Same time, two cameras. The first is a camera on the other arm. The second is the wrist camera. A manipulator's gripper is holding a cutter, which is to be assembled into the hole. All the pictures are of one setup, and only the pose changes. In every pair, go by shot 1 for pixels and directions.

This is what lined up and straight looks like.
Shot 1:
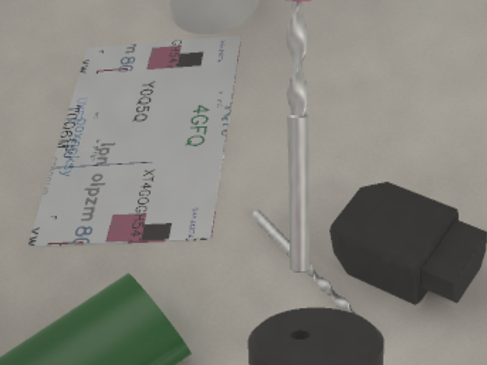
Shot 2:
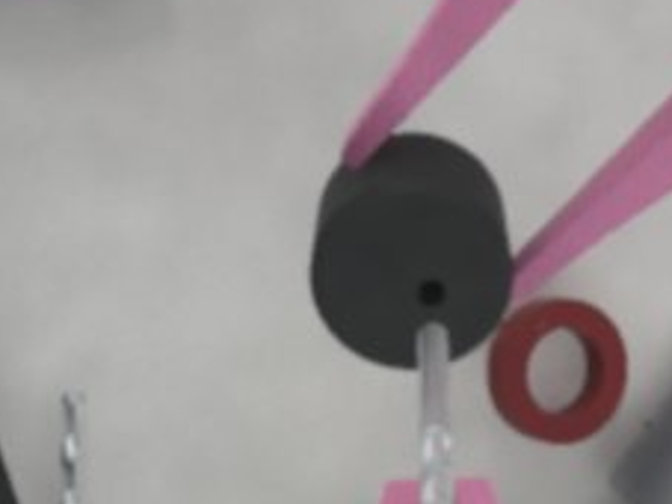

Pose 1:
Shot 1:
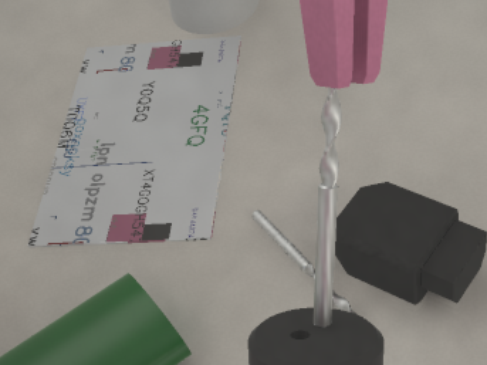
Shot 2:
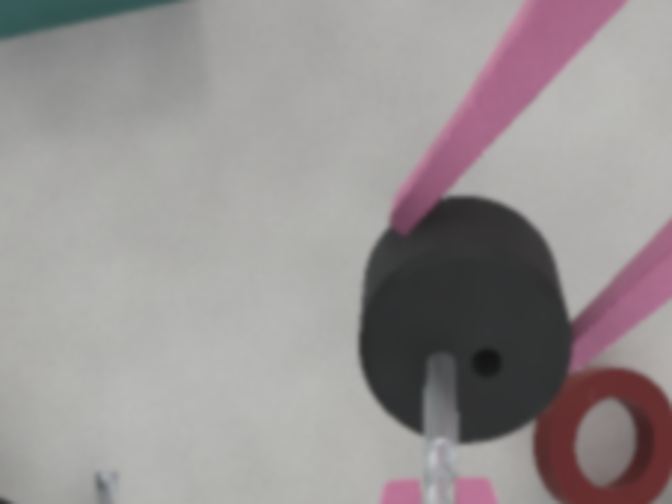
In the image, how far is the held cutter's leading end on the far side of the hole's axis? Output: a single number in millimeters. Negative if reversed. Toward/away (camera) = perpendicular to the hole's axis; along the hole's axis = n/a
+3.3
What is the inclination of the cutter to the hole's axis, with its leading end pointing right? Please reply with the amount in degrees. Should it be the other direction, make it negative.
-2
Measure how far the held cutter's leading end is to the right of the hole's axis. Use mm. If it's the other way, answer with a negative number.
+3.7
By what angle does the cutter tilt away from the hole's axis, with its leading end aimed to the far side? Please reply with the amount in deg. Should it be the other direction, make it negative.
+1
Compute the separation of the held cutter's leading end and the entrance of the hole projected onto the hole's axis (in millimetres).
0.4

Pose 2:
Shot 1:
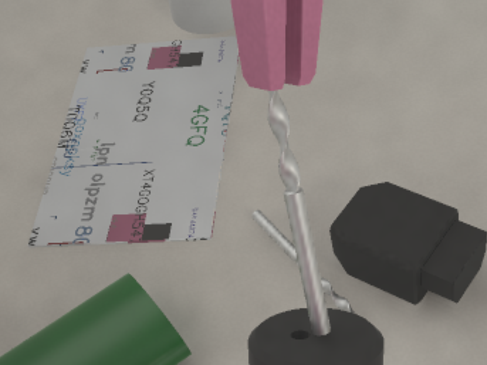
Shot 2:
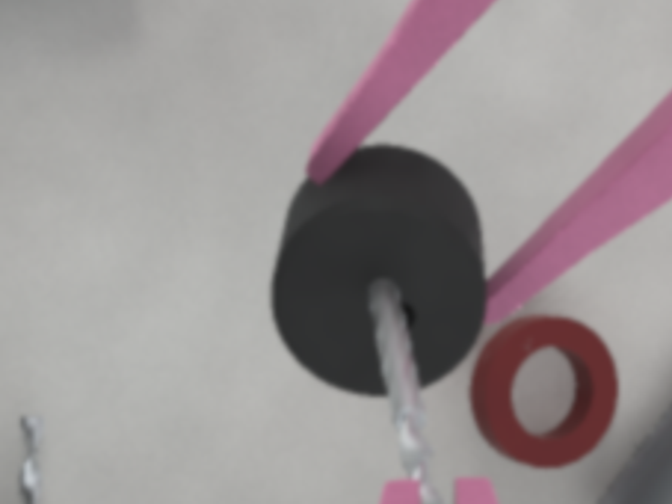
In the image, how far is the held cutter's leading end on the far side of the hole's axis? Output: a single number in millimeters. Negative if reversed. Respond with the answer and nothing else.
-1.4
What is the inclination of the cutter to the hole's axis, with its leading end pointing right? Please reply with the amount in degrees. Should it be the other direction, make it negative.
+11
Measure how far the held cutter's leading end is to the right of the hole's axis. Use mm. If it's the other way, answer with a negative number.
+3.7
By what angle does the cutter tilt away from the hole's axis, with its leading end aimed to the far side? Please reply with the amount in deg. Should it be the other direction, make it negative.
-1
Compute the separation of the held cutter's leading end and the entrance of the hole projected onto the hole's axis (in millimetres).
1.1

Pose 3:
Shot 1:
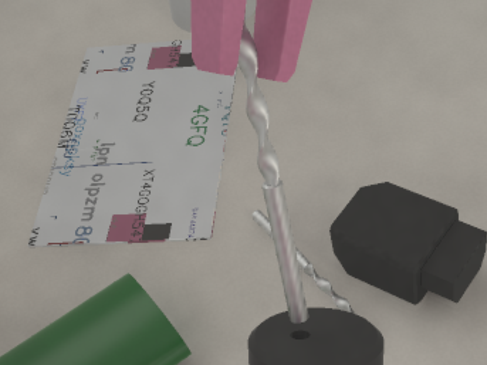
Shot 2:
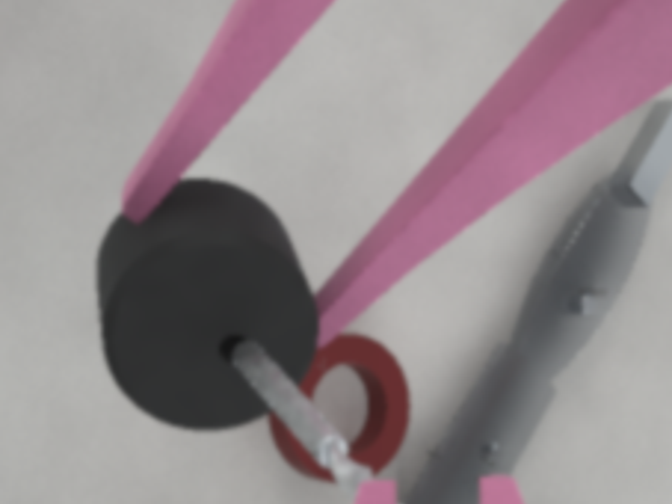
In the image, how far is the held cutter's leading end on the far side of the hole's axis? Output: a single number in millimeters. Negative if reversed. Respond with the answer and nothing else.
-1.2
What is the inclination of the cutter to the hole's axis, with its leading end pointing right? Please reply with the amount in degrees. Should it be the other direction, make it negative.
+9
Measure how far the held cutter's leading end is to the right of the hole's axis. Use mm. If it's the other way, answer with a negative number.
-0.1
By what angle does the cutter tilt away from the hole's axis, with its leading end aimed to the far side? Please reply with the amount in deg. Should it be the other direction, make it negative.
+8
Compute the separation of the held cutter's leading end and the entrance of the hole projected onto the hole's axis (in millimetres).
3.6

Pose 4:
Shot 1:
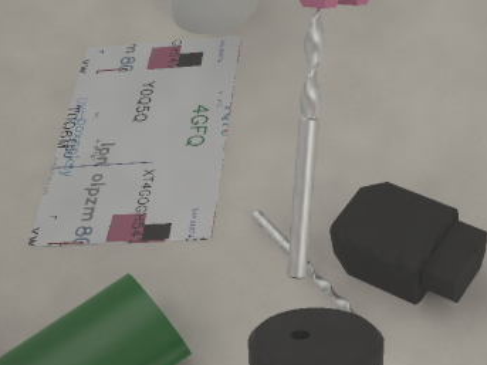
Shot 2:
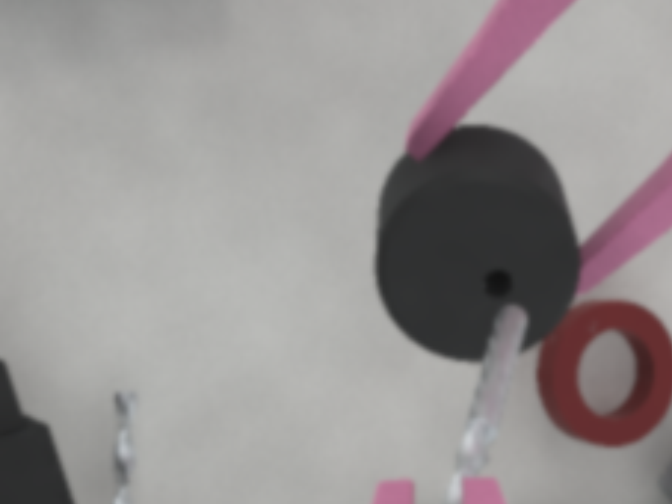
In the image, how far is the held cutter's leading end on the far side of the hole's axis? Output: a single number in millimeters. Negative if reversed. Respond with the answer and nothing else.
-0.9
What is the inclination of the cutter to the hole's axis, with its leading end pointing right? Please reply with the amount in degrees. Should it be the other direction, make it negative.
-5
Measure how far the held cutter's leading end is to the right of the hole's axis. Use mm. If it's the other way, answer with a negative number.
-0.5
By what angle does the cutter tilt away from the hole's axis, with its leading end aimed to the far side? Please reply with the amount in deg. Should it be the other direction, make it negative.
-10
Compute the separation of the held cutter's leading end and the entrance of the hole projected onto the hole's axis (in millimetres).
11.1
